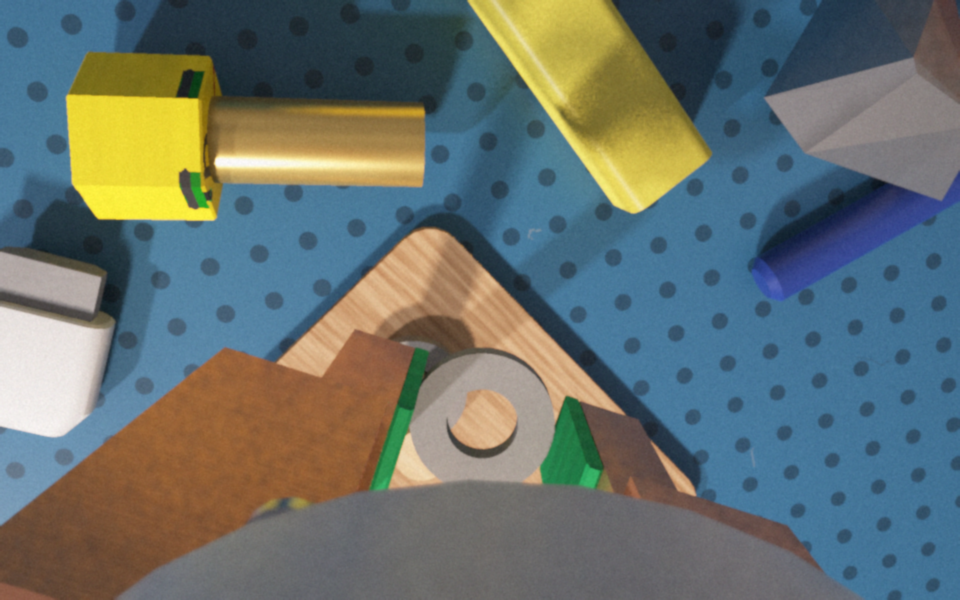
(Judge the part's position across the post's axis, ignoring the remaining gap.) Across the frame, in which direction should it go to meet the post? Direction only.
left
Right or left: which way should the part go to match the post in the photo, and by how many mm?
Left, 11.8 mm
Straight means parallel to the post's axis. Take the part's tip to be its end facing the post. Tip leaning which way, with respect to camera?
Away from the camera.
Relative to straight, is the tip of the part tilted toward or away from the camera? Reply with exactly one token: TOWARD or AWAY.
AWAY
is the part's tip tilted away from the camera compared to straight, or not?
yes
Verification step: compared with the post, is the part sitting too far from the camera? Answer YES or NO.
NO
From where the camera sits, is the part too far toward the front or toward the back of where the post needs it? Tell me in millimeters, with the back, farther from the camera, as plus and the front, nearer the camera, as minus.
-8.0 mm
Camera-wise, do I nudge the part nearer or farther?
farther
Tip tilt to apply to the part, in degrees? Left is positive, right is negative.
+7°
